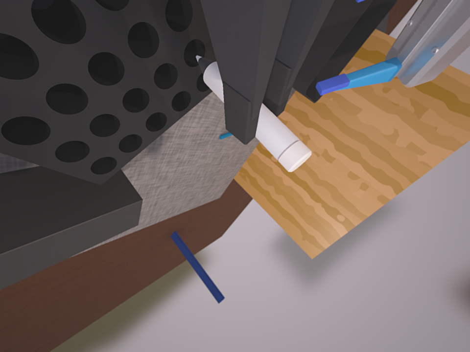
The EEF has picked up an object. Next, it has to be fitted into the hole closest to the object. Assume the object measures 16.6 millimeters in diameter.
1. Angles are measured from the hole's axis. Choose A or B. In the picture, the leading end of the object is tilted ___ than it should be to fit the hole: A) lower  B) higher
B
